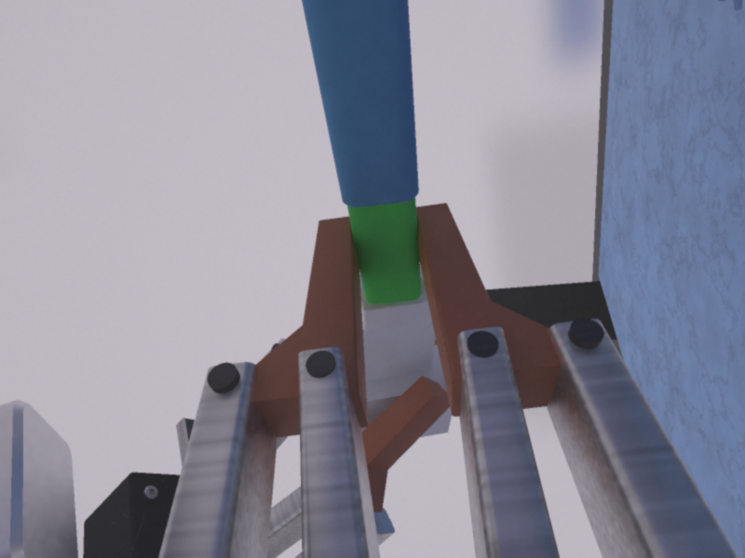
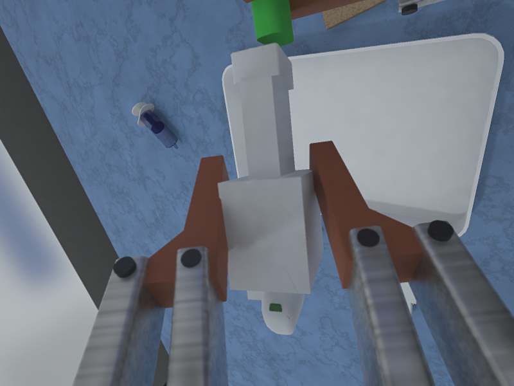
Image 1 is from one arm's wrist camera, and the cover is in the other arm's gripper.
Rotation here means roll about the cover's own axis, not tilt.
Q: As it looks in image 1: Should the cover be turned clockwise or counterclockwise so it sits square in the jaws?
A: Counterclockwise
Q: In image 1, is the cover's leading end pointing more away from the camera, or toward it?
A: Toward
